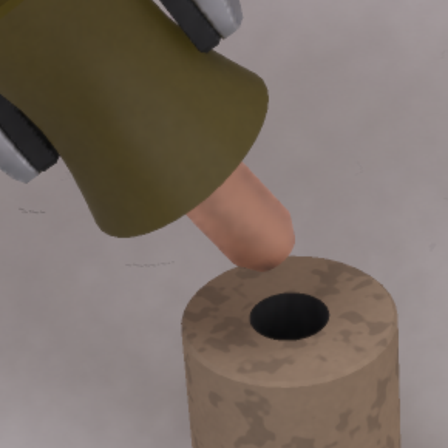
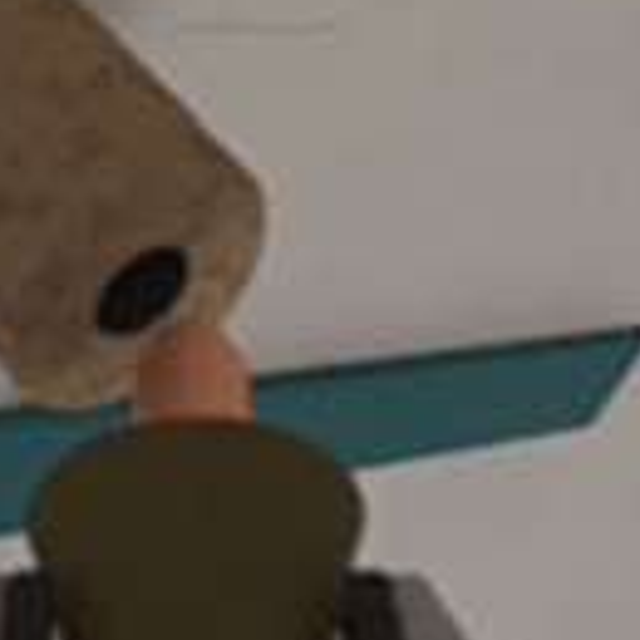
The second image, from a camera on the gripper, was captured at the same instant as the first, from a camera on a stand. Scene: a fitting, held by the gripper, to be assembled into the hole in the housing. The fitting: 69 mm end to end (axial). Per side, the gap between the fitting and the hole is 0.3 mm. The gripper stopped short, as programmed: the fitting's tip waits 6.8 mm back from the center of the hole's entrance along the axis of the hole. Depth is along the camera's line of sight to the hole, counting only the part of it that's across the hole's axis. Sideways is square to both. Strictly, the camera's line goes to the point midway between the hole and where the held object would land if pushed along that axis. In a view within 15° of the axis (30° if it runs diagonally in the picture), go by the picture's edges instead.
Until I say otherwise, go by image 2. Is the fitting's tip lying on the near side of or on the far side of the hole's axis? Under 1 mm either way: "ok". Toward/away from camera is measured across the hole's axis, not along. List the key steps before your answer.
Image 2: leading end at (190, 345), hole at (142, 292)
Image 1: leading end at (274, 251), hole at (289, 316)
Let g be the gap along the axis, d the offset away from image 2's camera, and s the offset to the right in image 2
s ≈ 0.0 mm
In image 2 it looks 4.6 mm out along the axis: 0.83 g + 0.56 d = 4.6
In image 1 it looks 6.4 mm out along the axis: 0.8 g - 0.49 d + 0.34 s = 6.4
Solving: g = 6.8 mm, d = -1.9 mm
Answer: Near side
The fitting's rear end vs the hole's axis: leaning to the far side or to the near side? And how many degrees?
Near side, 19 deg
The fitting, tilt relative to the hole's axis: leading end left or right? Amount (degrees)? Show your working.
Leading end at (190, 345)
20 mm back along its center line: (196, 596)
If it were straight, that would be at (379, 556)
The difference has a component of 160.5 px left
At about 16.82 px/mm, that's 160.5 / 16.82 = 9.5 mm
Its rear end leans asin(9.5 / 20) = 28° that way, so its leading end points right
Answer: Right, 28 deg
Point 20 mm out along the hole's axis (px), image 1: (279, 144)
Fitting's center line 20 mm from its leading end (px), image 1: (145, 115)
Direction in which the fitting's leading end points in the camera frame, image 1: [0.55, 0.63, 0.55]
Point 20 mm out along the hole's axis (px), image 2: (321, 490)
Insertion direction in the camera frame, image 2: [-0.56, -0.70, 0.45]
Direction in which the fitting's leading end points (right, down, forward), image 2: [0.00, -0.82, 0.57]
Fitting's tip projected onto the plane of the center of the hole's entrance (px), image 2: (131, 280)
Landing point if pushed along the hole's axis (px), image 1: (277, 307)
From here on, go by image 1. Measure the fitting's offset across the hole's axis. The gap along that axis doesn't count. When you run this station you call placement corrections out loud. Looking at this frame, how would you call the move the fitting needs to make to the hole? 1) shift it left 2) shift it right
2
